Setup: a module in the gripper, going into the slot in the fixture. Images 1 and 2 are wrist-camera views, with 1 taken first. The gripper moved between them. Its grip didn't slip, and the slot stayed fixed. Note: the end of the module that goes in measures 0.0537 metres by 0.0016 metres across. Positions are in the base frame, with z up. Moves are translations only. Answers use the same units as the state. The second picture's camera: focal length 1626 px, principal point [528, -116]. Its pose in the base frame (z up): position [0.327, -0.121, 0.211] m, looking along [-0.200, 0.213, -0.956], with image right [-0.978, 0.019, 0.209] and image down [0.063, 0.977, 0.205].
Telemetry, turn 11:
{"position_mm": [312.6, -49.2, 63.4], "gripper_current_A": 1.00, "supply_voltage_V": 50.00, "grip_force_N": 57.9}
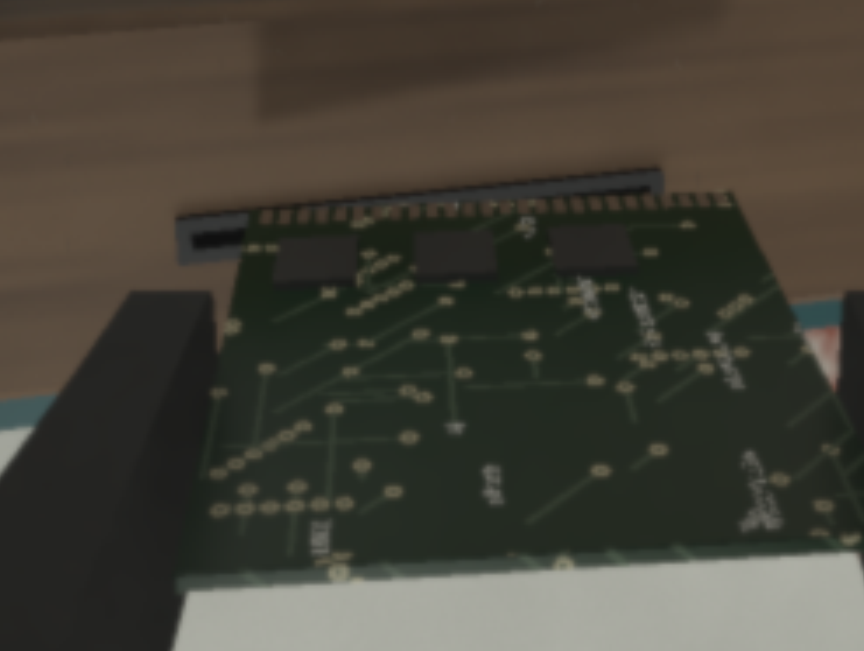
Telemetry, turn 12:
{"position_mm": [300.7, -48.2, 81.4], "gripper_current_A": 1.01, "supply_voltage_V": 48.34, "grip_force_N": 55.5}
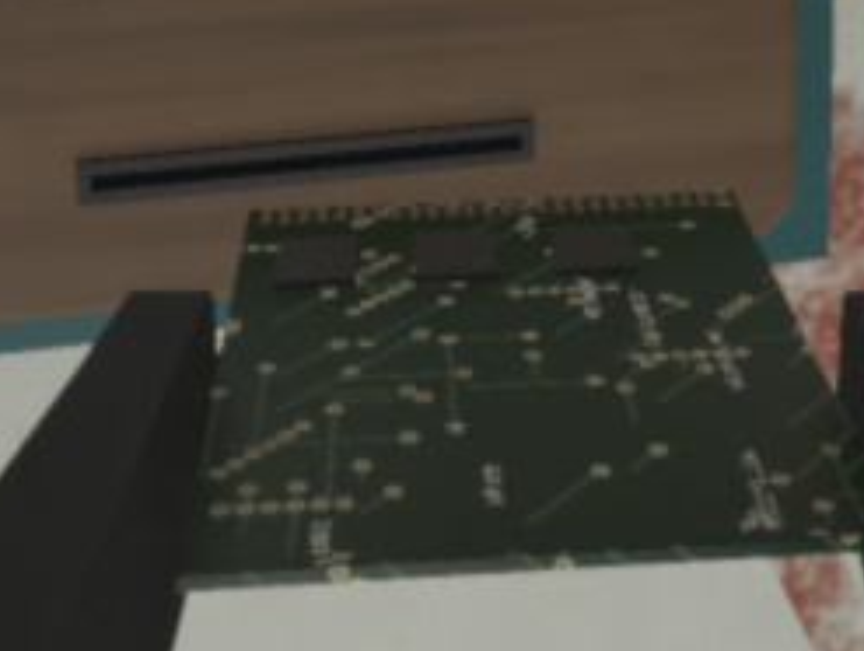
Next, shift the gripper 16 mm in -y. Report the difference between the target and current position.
[0.0, -16.0, 0.0]
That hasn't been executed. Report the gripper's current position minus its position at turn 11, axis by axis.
[-11.9, 1.0, 18.0]
